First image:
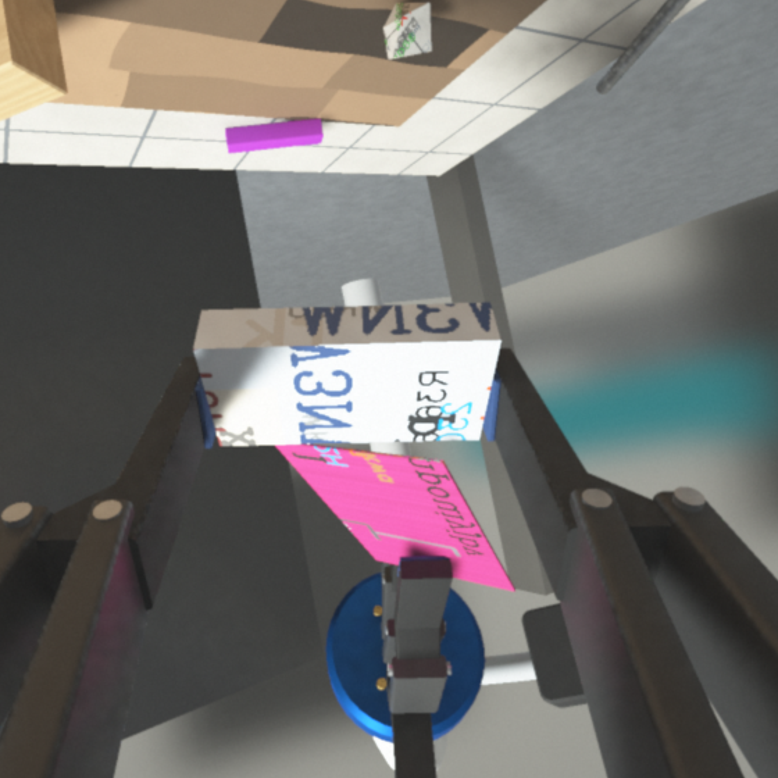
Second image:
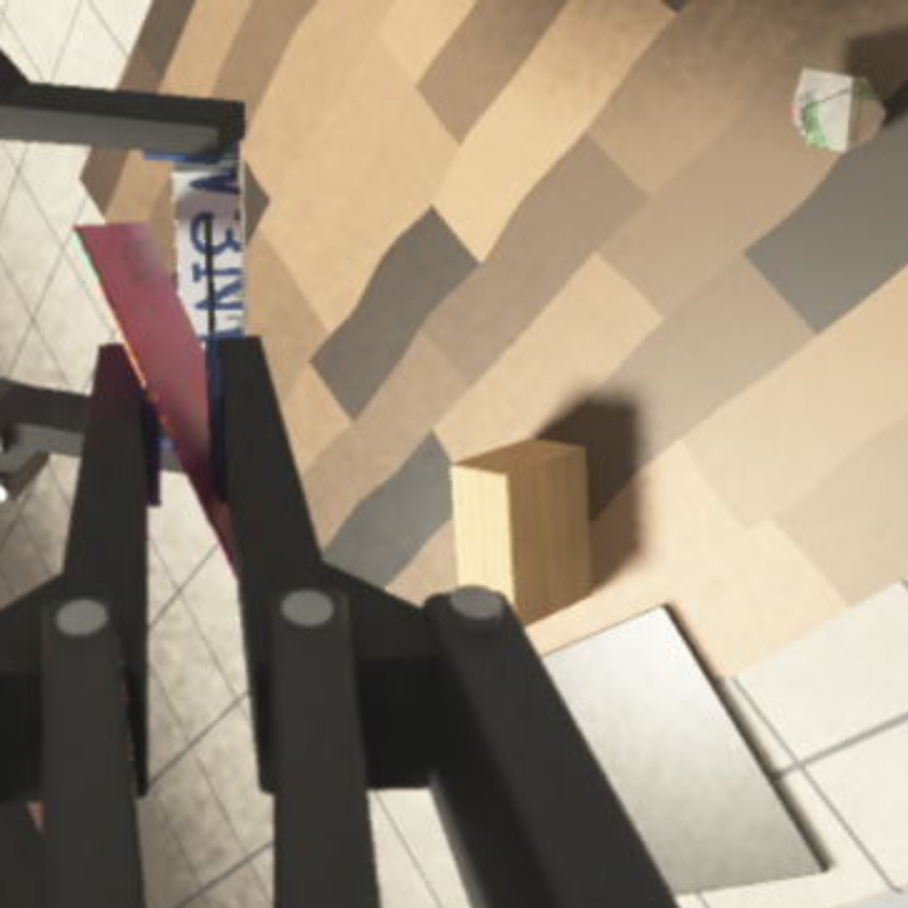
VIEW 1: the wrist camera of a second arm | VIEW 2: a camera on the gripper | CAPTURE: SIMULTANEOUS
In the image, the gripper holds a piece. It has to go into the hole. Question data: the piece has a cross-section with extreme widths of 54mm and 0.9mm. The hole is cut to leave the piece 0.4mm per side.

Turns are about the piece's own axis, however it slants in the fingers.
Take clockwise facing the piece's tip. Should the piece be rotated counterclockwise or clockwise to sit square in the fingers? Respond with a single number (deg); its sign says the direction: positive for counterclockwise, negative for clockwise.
22
